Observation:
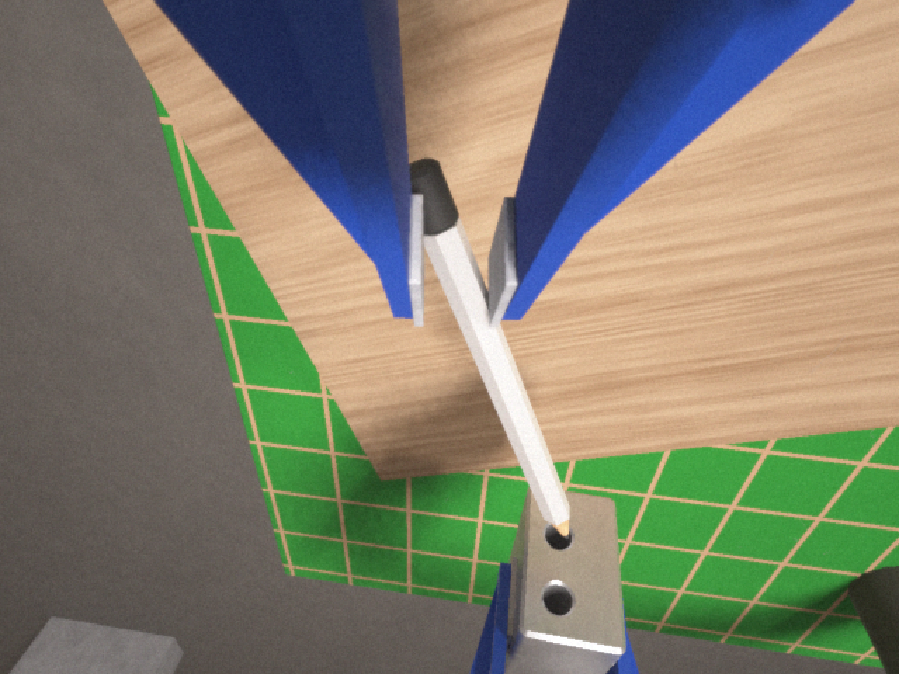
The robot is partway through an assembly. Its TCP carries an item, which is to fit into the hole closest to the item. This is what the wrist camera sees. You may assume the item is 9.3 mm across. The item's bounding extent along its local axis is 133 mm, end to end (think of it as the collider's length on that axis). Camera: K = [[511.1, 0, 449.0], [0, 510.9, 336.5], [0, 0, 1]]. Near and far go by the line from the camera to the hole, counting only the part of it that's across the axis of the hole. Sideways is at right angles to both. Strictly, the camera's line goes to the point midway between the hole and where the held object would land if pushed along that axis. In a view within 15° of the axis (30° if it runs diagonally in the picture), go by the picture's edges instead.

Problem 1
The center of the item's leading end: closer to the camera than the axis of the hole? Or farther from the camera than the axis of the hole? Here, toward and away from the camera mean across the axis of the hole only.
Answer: Closer

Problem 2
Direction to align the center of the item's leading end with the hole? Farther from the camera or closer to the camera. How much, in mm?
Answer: Farther, 6 mm

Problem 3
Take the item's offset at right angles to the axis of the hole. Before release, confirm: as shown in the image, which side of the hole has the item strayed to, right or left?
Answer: Right

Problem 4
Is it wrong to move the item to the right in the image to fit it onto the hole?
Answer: Yes

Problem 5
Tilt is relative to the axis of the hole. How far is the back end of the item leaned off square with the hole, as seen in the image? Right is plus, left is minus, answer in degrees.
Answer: -23°

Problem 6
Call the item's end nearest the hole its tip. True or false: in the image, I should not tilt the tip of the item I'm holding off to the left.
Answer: False

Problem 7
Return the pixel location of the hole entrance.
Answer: (558, 535)

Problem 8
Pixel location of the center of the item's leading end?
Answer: (567, 538)

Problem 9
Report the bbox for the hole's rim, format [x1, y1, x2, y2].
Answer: [545, 522, 572, 548]

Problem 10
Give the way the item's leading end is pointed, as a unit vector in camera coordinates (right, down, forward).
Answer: [0.35, 0.76, 0.55]

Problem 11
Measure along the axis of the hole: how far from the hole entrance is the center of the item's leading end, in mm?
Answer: 12 mm

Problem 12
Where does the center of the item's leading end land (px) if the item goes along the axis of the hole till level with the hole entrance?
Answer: (560, 553)
